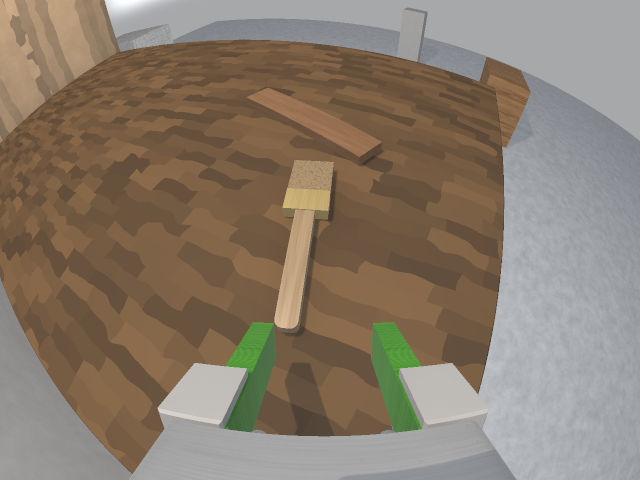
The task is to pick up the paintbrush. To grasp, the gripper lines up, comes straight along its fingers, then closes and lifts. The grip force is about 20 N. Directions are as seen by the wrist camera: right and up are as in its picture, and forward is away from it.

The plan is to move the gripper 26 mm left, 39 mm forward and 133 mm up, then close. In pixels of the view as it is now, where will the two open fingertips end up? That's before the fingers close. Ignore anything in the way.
[249, 140] and [326, 137]

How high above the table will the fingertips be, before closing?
91 mm

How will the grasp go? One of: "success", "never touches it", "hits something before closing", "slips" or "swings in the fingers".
never touches it

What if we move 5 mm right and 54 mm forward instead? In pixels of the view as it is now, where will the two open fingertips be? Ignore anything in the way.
[292, 317] and [366, 317]

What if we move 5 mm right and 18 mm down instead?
[284, 368] and [378, 368]

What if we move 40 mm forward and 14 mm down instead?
[283, 339] and [361, 339]
